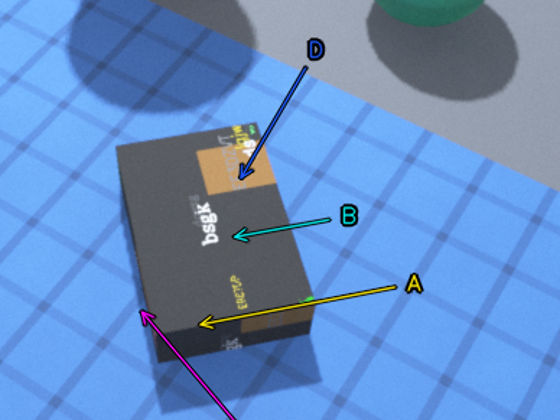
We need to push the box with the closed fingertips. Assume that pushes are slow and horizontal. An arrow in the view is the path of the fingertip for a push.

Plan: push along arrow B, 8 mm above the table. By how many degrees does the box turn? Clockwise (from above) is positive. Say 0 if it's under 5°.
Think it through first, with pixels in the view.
The push goes from (329, 219) to (234, 236).
In the view, it goes mostly left.
The center of mass is at (209, 237).
The push's line passes through the center of mass.
Pushing left, through the center of mass, slides it with almost no turn.
Answer: 0
